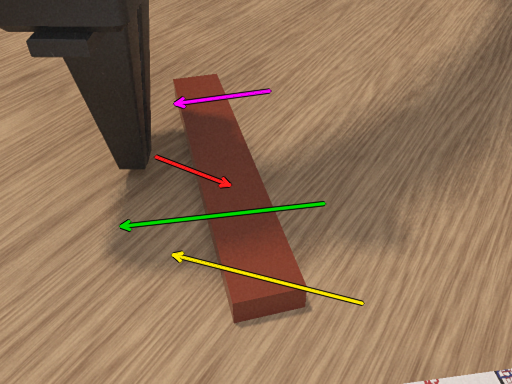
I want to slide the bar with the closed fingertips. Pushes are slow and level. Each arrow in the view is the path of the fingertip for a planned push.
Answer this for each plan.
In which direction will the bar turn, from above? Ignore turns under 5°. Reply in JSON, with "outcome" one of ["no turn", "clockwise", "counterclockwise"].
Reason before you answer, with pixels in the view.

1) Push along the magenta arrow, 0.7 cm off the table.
Center of mass: [223, 165]
Path: [269, 91] to [175, 103]
Looking along the push, its line passes 6.5 cm right of the center of mass.
Pushing on the right turns it counterclockwise.
Answer: {"outcome": "counterclockwise"}
